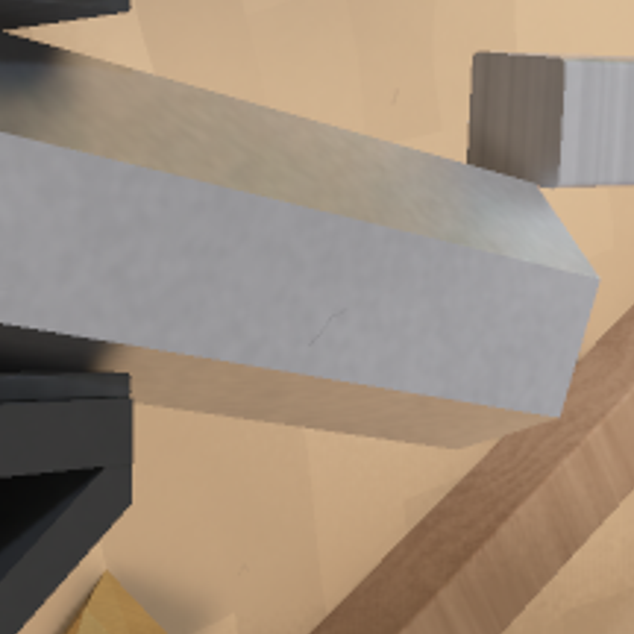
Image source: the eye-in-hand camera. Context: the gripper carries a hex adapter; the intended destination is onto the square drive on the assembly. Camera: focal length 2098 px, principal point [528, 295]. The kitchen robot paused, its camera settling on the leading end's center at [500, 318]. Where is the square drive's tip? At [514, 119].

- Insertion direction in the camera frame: [0.68, -0.06, 0.73]
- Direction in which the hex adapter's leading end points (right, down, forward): [0.68, 0.16, 0.72]
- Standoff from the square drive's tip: 1.4 mm
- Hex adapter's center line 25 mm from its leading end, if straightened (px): [71, 361]
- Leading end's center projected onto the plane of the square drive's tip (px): [520, 316]
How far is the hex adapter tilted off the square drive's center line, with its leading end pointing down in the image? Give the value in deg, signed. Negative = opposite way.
12
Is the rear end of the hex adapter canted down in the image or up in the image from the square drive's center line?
Up
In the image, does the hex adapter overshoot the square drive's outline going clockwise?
Yes.
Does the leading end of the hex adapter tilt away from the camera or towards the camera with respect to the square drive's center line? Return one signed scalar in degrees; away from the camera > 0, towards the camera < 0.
0
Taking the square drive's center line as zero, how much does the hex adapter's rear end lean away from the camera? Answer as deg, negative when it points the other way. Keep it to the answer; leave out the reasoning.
0
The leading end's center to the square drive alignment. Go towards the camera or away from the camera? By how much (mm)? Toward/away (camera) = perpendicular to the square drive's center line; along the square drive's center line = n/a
Towards, 0.3 mm
